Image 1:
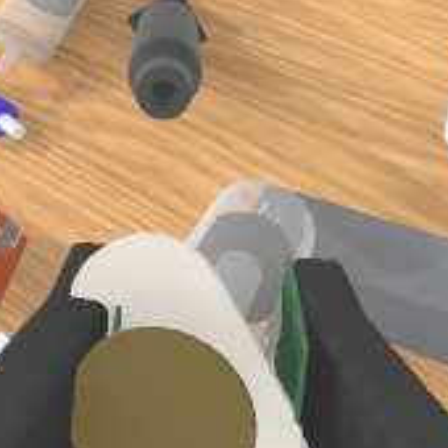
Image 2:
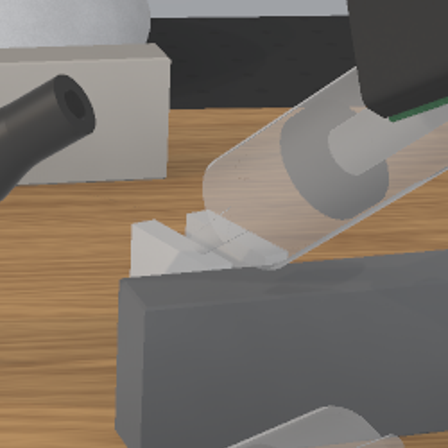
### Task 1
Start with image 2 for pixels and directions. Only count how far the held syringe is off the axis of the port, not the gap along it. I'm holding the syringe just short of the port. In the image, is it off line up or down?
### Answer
down
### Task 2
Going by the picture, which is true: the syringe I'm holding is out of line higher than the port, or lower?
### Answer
lower
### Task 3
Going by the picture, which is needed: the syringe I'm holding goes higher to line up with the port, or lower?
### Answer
higher
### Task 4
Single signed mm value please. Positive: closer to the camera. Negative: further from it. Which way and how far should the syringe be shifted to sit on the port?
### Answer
10.6
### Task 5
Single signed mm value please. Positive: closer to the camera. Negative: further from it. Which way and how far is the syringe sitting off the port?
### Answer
-10.6
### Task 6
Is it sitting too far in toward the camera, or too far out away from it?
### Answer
Too far out away from it
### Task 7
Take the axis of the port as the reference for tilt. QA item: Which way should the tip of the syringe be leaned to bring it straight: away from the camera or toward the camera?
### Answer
The tip should be leaned 13° toward the camera.
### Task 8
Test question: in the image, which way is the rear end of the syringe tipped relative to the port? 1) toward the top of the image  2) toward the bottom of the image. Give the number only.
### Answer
1
